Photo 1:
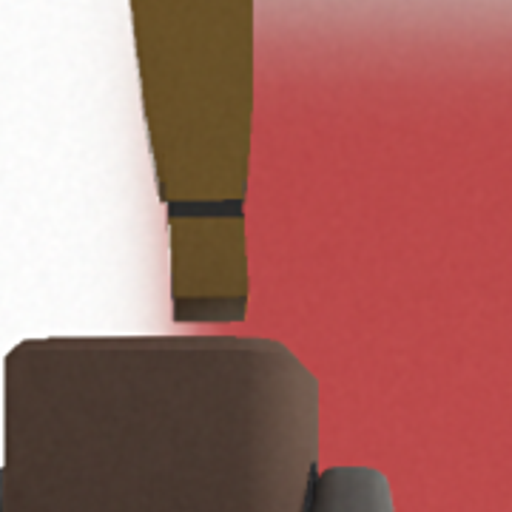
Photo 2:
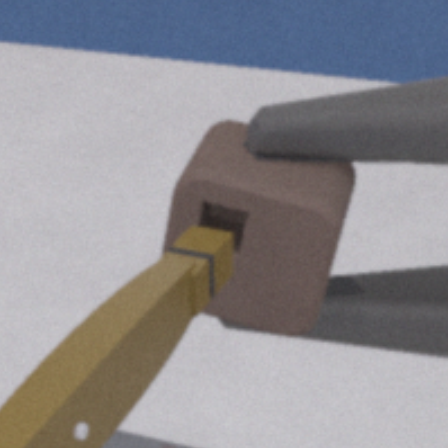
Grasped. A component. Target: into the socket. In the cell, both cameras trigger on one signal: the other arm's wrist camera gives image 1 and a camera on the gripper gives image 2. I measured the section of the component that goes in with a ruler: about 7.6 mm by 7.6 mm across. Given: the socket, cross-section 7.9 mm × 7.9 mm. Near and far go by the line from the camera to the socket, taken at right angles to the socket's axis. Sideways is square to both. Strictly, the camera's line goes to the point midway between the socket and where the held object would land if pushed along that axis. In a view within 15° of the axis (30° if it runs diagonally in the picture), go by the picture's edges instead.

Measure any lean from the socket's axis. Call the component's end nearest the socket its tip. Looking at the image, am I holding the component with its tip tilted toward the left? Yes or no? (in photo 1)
No

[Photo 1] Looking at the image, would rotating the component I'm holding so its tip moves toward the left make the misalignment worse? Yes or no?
No

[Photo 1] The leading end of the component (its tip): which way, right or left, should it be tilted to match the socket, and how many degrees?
Left, 4°

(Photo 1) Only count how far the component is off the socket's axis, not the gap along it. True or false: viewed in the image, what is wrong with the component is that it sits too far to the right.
False

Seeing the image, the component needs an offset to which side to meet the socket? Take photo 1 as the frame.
The right

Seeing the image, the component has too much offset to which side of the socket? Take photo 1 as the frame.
The left

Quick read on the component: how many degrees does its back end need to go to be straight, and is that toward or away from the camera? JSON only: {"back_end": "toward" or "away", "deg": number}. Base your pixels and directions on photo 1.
{"back_end": "toward", "deg": 12}

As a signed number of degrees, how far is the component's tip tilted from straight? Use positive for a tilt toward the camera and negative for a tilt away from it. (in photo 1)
+12°
